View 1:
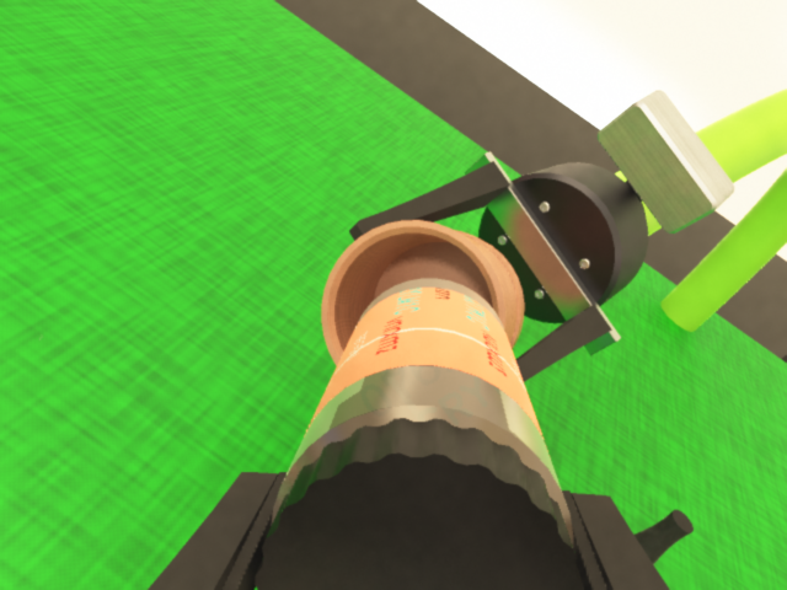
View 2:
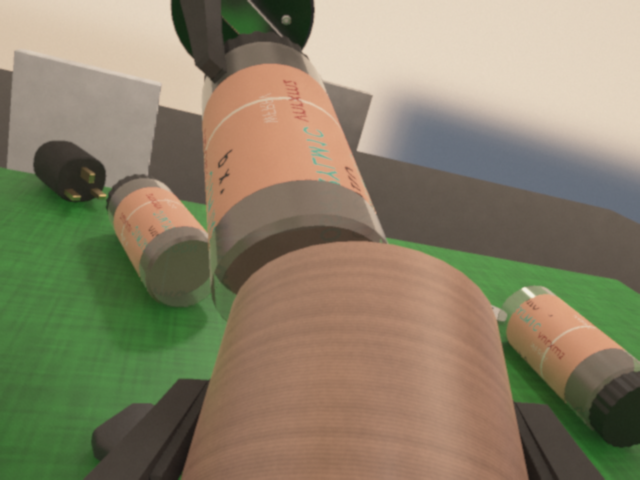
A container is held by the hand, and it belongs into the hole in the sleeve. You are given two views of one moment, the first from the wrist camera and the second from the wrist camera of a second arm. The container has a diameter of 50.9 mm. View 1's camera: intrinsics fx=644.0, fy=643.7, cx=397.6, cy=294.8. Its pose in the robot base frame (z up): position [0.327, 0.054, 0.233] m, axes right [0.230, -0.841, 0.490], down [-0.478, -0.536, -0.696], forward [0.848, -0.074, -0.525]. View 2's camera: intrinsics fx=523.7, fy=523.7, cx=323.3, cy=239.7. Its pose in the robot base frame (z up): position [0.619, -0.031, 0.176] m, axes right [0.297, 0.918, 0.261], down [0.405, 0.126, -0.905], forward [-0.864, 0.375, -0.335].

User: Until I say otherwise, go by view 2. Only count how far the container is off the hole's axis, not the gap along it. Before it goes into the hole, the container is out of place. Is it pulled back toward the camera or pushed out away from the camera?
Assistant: Pulled back
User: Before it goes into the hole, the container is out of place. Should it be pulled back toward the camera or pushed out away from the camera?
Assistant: Pushed out
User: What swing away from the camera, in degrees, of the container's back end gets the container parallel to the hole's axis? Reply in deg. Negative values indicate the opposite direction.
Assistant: 1
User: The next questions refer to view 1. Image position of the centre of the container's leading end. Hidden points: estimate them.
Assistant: (429, 353)
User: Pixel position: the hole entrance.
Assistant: (409, 314)
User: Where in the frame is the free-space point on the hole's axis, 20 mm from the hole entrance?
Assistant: (395, 317)
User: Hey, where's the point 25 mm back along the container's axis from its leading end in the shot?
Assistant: (428, 380)
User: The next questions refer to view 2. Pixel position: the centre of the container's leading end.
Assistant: (306, 290)
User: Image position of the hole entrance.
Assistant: (360, 339)
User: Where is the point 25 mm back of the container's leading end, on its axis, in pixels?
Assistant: (292, 229)
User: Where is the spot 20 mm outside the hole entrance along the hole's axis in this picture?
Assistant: (363, 283)
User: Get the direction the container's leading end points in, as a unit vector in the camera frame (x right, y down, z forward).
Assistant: [0.19, 0.68, -0.71]
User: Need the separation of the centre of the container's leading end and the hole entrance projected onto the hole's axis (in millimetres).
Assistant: 14.4
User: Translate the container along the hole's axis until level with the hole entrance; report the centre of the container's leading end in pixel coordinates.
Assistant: (299, 331)
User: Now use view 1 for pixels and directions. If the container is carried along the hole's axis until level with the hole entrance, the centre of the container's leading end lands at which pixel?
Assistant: (438, 349)
